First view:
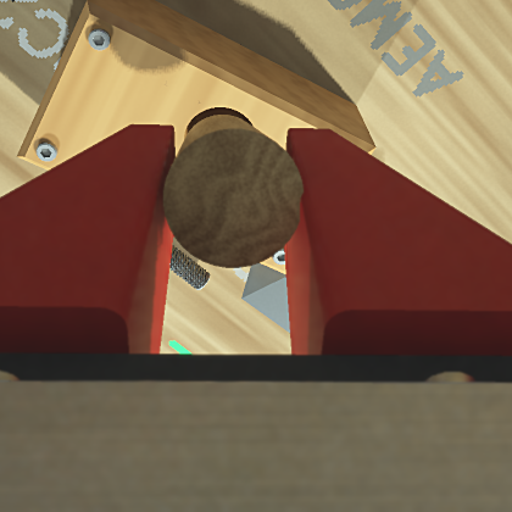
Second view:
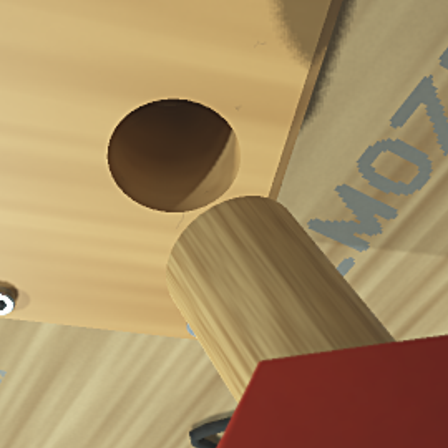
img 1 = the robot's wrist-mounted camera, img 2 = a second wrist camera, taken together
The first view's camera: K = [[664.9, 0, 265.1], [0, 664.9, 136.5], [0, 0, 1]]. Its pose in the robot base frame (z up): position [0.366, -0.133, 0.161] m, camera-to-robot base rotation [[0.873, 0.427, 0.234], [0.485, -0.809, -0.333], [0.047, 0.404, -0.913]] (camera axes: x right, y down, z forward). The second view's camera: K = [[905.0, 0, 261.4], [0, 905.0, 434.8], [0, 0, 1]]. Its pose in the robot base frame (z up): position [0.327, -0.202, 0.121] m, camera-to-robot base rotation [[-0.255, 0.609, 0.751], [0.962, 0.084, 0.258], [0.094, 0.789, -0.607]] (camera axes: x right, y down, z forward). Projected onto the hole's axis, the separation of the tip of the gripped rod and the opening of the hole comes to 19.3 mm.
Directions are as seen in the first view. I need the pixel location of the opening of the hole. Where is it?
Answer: (220, 141)

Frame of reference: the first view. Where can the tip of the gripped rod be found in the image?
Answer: (222, 155)

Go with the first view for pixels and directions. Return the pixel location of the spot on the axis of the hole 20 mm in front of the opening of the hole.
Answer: (218, 184)

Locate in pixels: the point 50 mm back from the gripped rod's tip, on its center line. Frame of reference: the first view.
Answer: (233, 195)

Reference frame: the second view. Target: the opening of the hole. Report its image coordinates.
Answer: (174, 158)

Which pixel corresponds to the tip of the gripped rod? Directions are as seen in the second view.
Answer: (233, 259)

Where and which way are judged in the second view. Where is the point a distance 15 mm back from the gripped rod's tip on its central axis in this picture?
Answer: (297, 348)

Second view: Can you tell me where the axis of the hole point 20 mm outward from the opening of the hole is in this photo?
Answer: (181, 271)

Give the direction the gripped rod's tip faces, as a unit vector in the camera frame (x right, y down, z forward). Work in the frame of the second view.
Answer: [-0.43, -0.69, 0.58]

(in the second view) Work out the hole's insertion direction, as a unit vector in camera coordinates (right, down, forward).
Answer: [-0.09, -0.79, 0.61]

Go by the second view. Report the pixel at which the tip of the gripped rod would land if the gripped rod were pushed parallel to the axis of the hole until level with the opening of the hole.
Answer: (221, 152)

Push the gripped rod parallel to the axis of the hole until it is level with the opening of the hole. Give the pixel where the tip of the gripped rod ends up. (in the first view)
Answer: (223, 117)

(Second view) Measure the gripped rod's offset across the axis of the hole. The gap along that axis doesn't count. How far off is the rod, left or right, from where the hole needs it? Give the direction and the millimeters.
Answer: 6 mm right

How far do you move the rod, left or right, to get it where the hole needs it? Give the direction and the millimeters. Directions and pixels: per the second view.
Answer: 6 mm left

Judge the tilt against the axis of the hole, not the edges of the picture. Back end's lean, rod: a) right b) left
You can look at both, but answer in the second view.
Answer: a

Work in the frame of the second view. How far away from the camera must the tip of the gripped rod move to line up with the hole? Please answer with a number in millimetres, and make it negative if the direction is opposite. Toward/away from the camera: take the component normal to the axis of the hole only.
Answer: 0

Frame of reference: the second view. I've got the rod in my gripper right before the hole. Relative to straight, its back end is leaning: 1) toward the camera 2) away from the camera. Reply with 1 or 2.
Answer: 1

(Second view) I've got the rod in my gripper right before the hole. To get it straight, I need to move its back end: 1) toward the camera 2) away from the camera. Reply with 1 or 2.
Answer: 2
